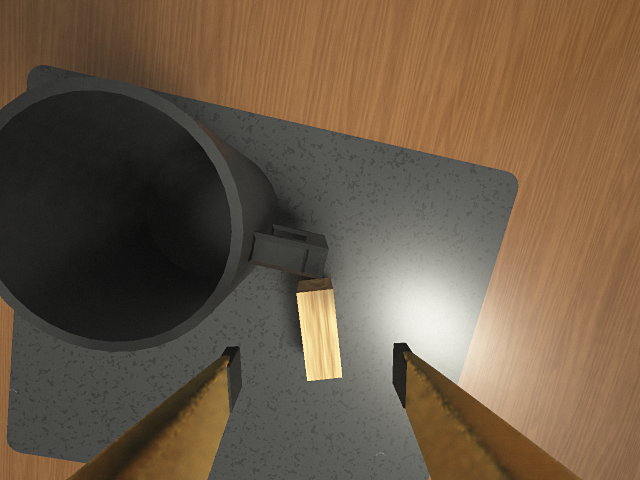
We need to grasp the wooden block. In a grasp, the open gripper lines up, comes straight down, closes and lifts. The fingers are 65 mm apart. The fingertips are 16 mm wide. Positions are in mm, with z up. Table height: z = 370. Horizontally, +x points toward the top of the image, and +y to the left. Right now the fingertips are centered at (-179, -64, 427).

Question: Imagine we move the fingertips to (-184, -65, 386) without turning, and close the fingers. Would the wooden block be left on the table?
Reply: No.

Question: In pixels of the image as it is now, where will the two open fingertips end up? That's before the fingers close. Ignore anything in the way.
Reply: (263, 331) and (372, 329)

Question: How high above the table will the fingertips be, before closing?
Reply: 16 mm

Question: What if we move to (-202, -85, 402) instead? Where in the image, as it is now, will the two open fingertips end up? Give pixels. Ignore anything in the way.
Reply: (295, 376) and (414, 374)

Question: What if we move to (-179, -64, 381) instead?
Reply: (263, 318) and (369, 316)

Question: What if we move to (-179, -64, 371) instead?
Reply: (266, 312) and (366, 310)

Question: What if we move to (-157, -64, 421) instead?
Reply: (243, 311) and (389, 308)

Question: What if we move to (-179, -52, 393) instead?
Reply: (237, 328) and (352, 326)

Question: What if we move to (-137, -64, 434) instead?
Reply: (231, 278) and (402, 275)

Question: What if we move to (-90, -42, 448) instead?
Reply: (130, 136) and (350, 134)

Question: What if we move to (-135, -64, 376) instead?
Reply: (263, 247) and (369, 246)
